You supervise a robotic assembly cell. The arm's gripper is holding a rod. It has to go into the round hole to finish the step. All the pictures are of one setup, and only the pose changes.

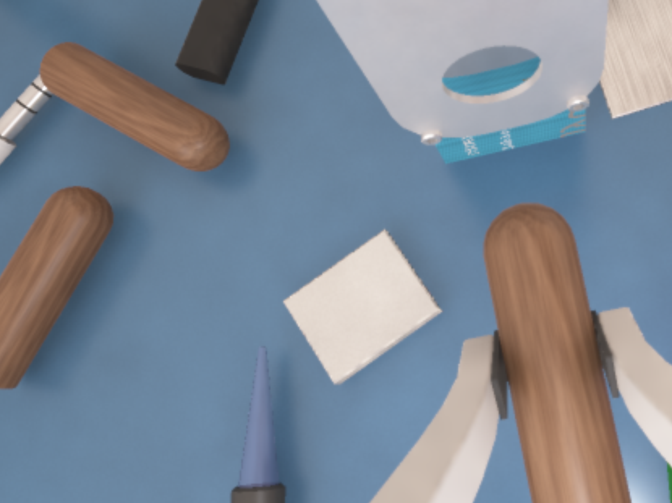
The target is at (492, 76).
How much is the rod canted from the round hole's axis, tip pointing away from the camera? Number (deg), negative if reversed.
-5
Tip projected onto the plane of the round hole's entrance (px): (498, 100)

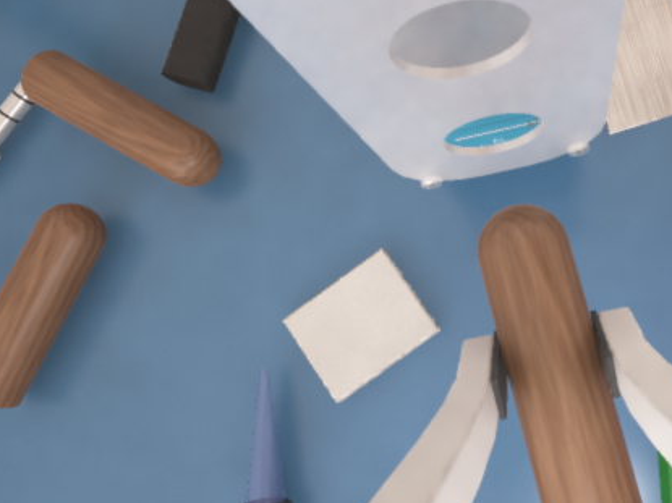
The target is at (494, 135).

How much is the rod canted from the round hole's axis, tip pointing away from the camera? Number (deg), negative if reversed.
1
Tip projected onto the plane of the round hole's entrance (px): (499, 147)

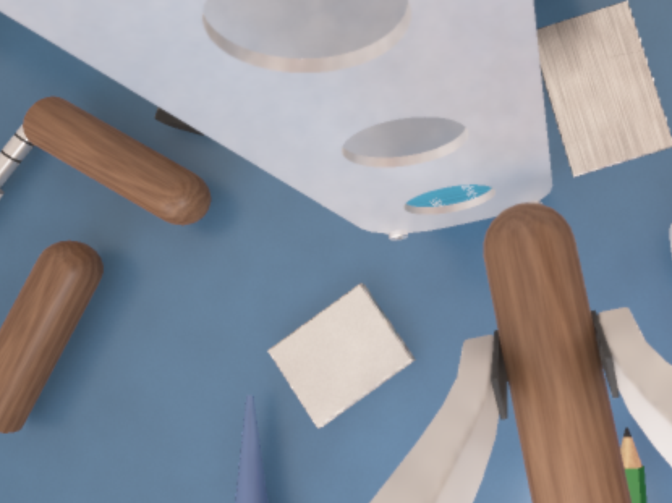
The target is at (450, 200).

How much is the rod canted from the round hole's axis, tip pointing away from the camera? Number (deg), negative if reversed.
0
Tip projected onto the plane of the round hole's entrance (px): (514, 177)

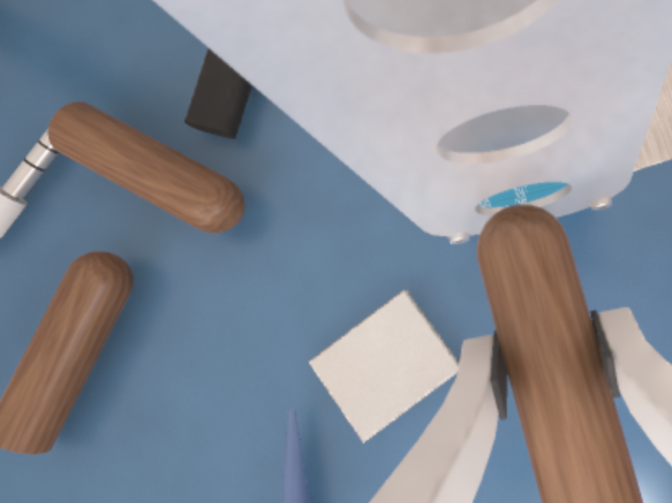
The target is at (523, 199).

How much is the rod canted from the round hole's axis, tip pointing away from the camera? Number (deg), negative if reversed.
0
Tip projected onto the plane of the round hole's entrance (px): (510, 203)

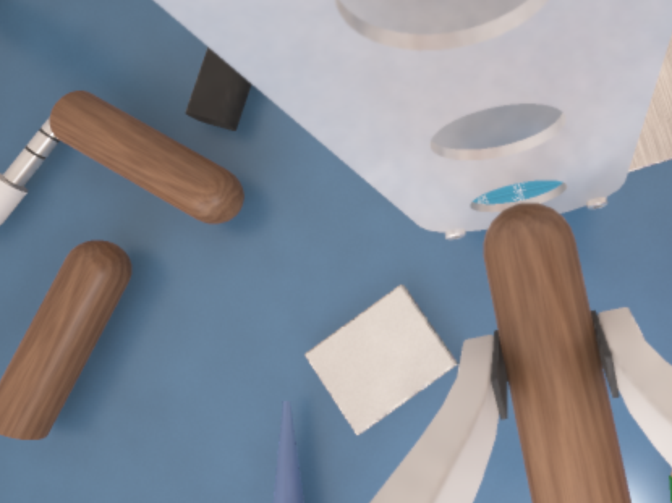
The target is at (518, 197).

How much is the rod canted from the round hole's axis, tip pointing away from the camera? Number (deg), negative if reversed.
0
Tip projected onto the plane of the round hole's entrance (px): (518, 197)

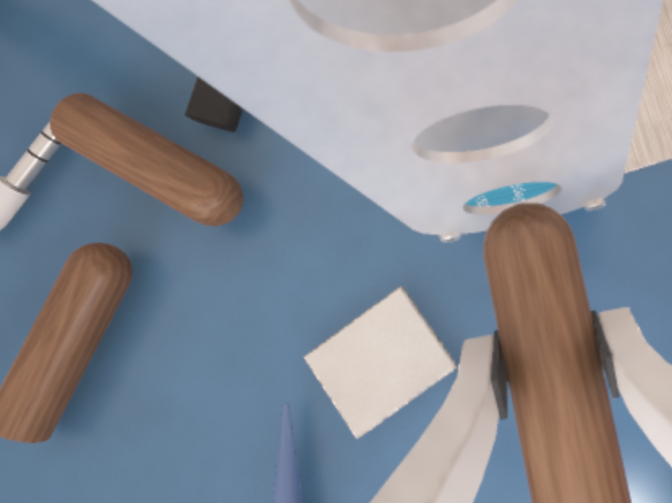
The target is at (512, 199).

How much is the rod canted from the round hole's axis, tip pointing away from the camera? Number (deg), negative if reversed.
0
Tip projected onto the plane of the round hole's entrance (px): (519, 201)

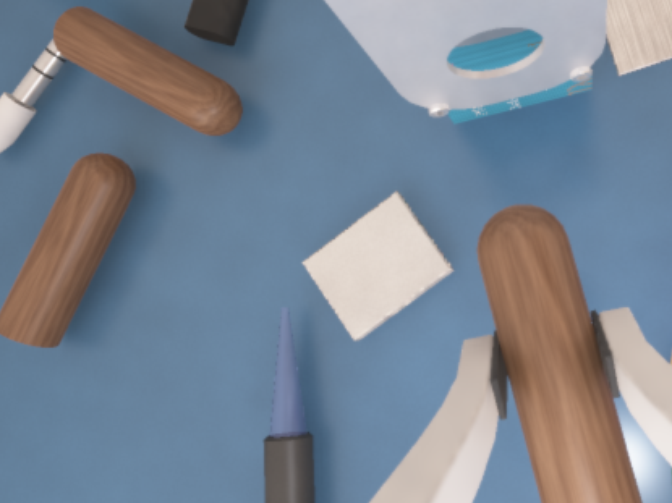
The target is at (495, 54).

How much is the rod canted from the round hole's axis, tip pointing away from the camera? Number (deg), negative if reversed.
0
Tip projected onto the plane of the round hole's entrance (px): (483, 68)

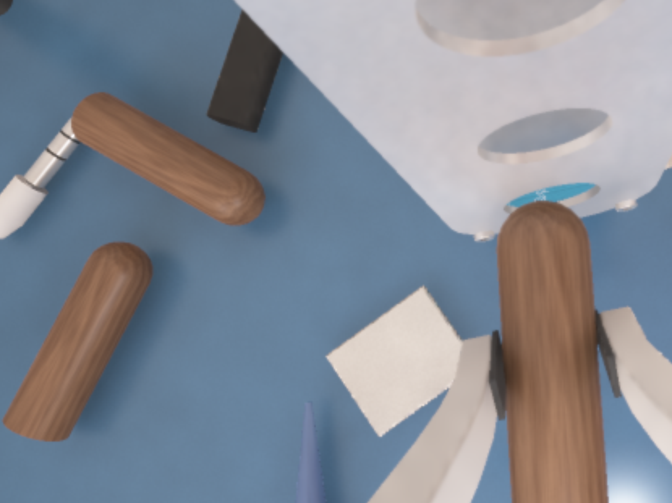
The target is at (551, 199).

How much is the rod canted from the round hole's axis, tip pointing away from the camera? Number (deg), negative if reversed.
-1
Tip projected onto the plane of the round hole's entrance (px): (539, 200)
